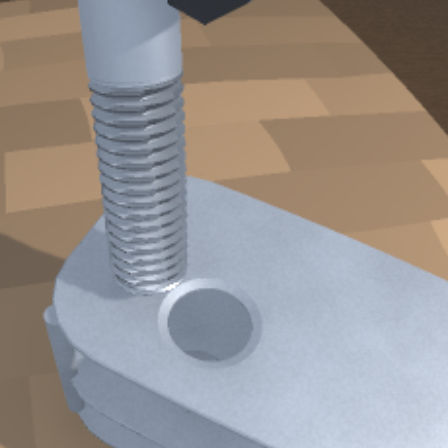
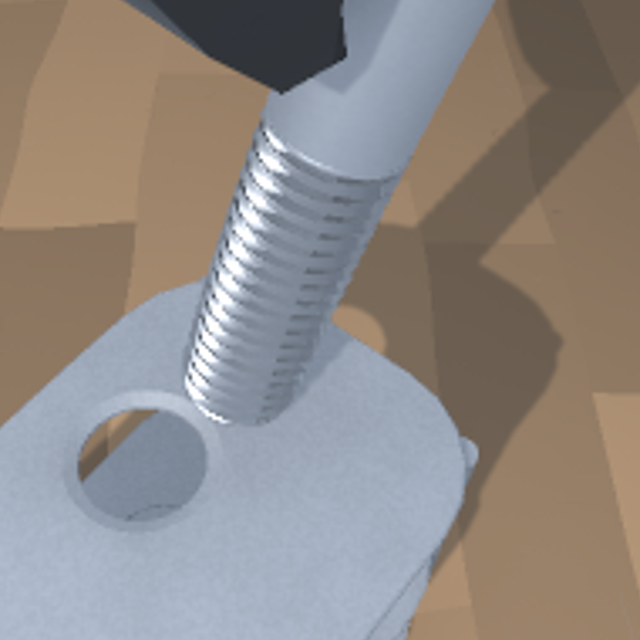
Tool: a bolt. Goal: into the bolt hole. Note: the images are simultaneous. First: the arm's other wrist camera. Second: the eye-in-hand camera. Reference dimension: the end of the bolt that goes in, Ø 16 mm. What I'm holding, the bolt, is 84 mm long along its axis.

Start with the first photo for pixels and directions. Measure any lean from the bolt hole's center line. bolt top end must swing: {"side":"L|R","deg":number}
{"side":"R","deg":6}
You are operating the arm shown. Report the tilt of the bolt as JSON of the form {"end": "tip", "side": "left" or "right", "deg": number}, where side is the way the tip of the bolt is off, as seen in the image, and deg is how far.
{"end": "tip", "side": "right", "deg": 6}
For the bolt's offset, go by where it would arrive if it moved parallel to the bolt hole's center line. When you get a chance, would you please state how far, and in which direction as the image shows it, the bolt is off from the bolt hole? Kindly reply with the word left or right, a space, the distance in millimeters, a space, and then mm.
left 13.8 mm
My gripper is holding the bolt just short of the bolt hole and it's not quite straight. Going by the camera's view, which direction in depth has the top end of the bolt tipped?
Away from the camera
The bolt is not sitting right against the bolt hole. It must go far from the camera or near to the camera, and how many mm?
Near to the camera, by 8.3 mm.
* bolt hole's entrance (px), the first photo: (210, 321)
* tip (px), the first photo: (149, 271)
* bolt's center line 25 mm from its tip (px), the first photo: (142, 165)
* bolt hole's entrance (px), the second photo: (141, 458)
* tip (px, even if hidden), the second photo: (236, 380)
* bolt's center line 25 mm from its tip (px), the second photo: (287, 250)
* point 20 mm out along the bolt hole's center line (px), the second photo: (124, 365)
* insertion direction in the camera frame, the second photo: [-0.20, 0.48, 0.85]
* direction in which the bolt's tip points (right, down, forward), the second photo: [-0.42, 0.49, 0.76]
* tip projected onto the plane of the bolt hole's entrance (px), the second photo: (237, 392)
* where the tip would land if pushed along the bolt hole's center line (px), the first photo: (148, 279)
